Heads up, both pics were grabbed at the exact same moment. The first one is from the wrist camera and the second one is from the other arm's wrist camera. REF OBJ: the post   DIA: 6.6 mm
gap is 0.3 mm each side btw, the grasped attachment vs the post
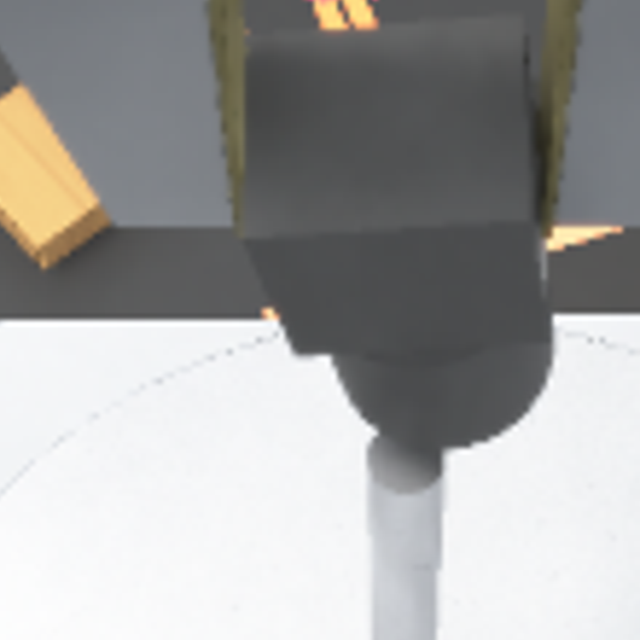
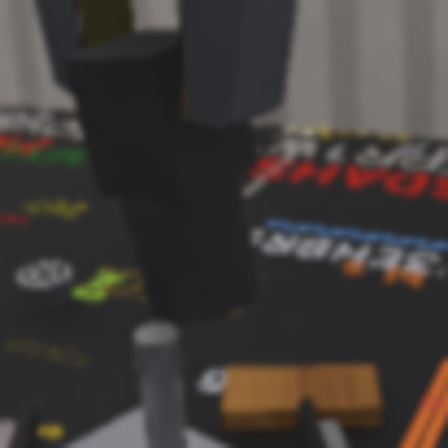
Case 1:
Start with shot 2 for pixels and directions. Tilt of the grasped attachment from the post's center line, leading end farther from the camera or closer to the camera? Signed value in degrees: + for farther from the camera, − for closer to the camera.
-1.3

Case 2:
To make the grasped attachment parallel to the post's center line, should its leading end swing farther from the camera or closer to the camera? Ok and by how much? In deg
1.3° farther

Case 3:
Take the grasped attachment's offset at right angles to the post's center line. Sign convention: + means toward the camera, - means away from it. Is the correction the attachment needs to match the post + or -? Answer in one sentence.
The correction is +.

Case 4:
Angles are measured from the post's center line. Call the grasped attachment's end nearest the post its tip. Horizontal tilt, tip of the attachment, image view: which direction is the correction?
Left

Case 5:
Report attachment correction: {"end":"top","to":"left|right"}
{"end":"top","to":"right"}
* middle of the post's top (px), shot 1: [406, 457]
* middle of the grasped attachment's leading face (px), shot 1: [444, 346]
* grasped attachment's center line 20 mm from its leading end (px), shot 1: [417, 247]
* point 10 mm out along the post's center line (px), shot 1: [406, 403]
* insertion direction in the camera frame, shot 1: [0.02, 0.53, 0.85]
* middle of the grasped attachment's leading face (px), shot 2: [205, 295]
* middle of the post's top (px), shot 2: [156, 333]
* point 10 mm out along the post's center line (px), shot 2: [150, 274]
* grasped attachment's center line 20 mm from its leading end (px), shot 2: [176, 172]
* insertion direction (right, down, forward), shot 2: [0.07, 0.92, 0.40]
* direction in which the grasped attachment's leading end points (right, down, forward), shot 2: [0.23, 0.90, 0.37]
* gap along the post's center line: 4.5 mm
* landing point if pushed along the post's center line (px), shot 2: [207, 321]
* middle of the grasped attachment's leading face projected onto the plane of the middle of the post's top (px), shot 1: [443, 371]

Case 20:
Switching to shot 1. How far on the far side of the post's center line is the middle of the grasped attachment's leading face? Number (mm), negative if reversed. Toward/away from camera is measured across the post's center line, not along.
+7.9
